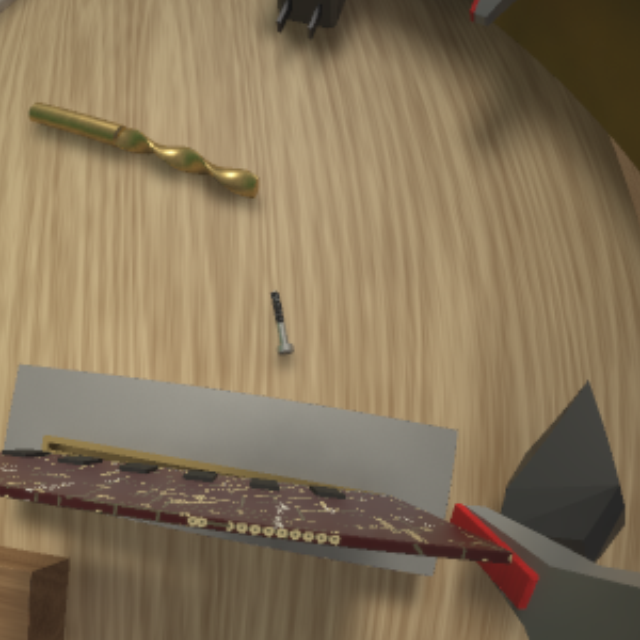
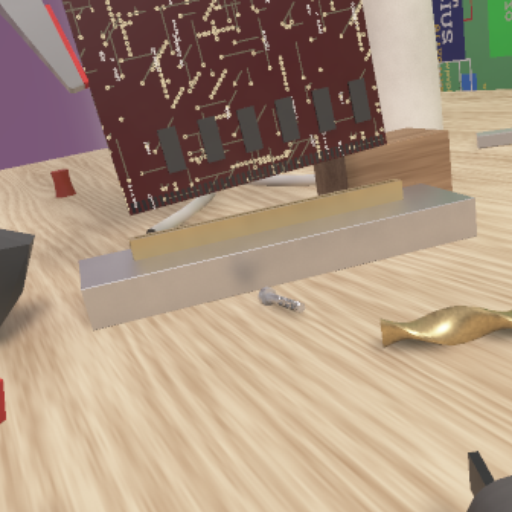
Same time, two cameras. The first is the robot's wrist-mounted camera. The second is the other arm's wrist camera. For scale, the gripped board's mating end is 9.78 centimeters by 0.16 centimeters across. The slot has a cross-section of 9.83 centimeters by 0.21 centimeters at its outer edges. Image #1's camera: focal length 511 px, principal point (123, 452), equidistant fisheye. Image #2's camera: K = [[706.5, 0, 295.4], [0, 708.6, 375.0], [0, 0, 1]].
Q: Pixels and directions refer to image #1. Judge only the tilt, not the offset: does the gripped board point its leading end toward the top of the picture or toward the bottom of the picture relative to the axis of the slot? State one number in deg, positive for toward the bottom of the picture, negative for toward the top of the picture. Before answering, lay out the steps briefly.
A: Leading end at (203, 475)
50 mm back along its center line: (171, 499)
If it were straight, that would be at (158, 473)
The difference has a component of 25.2 px toward the bottom of the picture
At about 6.33 px/mm, that's 25.2 / 6.33 = 4.0 mm
Its back end leans asin(4.0 / 50) = 5° that way, so its leading end points toward the top of the picture
So: -5
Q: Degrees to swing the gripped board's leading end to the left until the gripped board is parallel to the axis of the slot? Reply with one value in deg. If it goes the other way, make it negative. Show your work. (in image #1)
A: Leading end at (203, 475)
50 mm back along its center line: (171, 499)
If it were straight, that would be at (158, 473)
The difference has a component of 12.5 px to the right
At about 6.18 px/mm, that's 12.5 / 6.18 = 2.0 mm
Its back end leans asin(2.0 / 50) = 2° that way, so its leading end points to the left
So: -2
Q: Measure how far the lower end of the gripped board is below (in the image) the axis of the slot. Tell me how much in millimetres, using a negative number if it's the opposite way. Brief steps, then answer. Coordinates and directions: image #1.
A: Leading end at (203, 475), slot at (208, 474)
Gap along the axis ≈ 10.6 mm
Pushed straight in, it lands at (208, 475)
Its miss has a component of 0.7 px toward the bottom of the picture
Scale that way ≈ 3.65 px/mm
Offset = 0.7 / 3.65 = 0.2 mm
So: 0.2
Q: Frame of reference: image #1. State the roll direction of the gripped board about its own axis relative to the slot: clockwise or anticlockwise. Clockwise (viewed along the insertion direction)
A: Anticlockwise
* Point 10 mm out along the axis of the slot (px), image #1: (203, 474)
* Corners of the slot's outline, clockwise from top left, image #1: (54, 443), (377, 500), (376, 508), (53, 450)
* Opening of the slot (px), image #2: (269, 208)
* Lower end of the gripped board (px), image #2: (263, 178)
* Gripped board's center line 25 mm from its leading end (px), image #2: (245, 105)
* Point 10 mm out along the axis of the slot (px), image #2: (264, 180)
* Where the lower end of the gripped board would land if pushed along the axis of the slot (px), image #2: (268, 208)
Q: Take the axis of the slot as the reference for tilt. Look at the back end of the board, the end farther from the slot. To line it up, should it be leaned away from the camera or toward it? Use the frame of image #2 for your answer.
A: Toward it
